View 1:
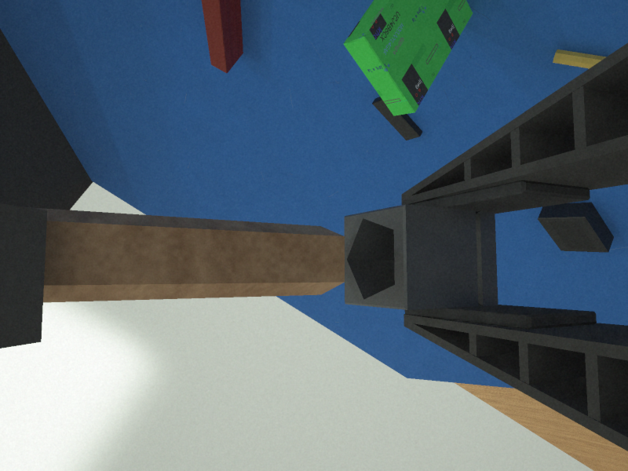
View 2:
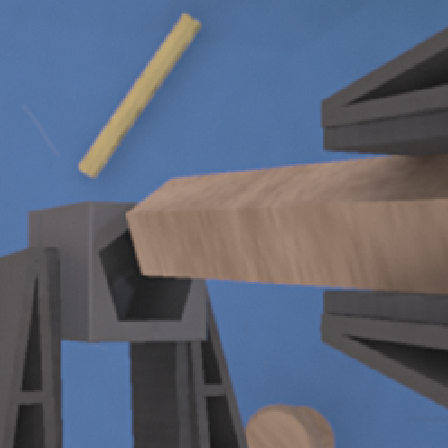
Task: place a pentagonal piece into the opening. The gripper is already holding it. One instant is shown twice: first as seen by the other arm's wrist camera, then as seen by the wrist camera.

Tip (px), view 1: (327, 260)
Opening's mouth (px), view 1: (371, 258)
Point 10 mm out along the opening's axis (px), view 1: (329, 257)
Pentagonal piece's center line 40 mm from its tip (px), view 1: (118, 256)
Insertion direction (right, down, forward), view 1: [0.86, 0.04, 0.50]
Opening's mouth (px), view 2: (150, 271)
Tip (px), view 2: (171, 231)
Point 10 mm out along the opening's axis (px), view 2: (183, 271)
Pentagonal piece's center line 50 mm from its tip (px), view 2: (409, 228)
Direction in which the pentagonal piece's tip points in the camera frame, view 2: [-0.42, 0.07, 0.91]
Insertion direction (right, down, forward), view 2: [-0.42, 0.11, 0.90]
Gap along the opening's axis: 7 mm
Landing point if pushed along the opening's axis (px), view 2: (148, 233)
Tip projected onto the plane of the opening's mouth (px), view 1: (355, 260)

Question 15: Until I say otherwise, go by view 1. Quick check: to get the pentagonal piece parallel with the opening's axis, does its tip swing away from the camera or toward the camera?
Toward

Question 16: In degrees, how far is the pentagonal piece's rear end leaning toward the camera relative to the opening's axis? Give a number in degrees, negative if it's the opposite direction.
2.2

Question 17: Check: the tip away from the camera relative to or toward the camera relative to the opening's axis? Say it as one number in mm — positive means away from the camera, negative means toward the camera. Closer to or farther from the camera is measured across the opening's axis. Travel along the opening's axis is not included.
6
